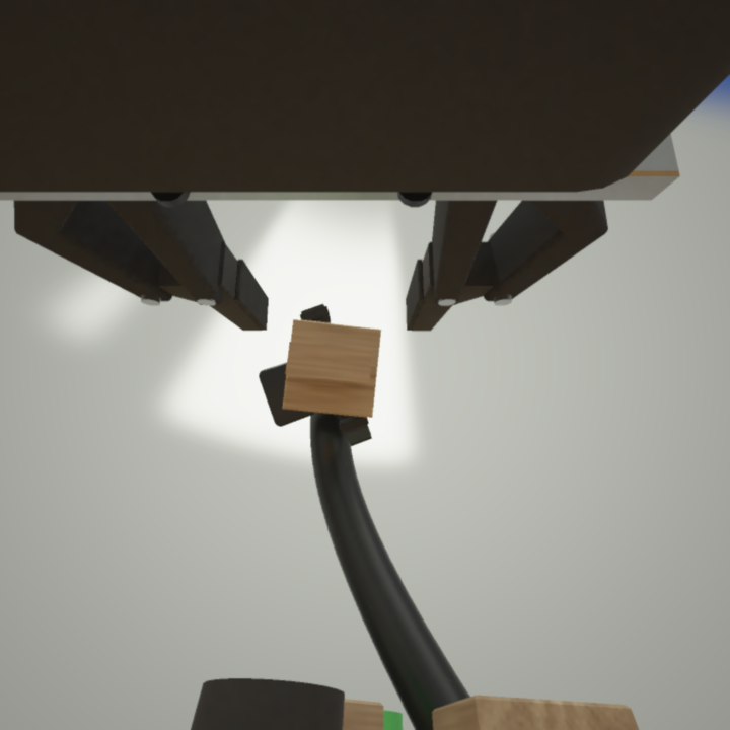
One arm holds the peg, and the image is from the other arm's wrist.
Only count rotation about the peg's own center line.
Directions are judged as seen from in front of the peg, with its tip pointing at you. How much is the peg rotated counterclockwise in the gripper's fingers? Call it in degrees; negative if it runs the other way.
-26

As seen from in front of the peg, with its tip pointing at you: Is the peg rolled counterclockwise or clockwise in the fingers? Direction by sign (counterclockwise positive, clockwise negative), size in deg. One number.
-26

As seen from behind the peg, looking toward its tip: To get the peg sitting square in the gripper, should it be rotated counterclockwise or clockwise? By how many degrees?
clockwise, 26°

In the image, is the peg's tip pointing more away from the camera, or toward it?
toward
